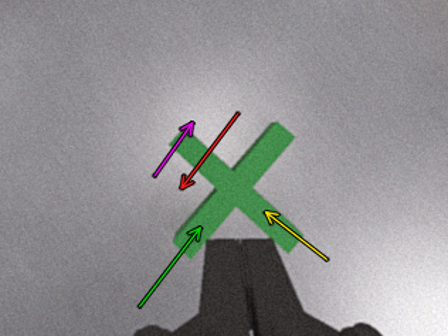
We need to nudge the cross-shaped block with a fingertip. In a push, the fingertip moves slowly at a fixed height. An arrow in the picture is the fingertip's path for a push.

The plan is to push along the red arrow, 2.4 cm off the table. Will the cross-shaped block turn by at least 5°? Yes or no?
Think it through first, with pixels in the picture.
The push goes from (238, 113) to (181, 188).
In the picture, it goes mostly down.
The center of mass is at (233, 186).
The push's line passes left of the center of mass.
Pushing down, left of the center of mass, turns it counterclockwise.
Answer: Yes
